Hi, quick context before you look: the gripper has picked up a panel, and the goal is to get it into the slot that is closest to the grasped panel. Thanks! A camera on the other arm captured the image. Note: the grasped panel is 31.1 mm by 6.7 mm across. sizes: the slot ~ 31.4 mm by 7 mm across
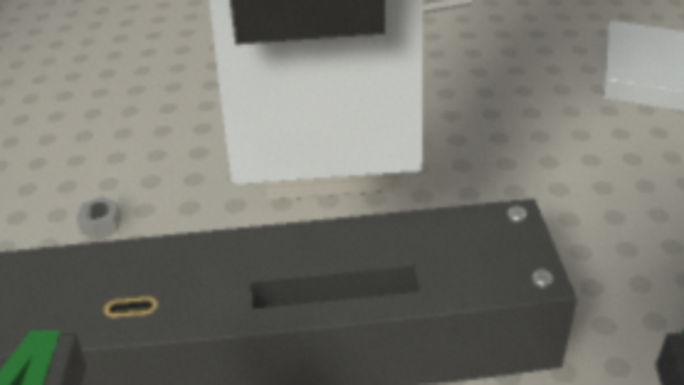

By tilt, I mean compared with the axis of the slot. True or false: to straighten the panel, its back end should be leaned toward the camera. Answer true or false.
true

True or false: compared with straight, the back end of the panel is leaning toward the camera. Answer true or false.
false

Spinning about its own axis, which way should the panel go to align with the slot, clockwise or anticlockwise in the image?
It should go anticlockwise.
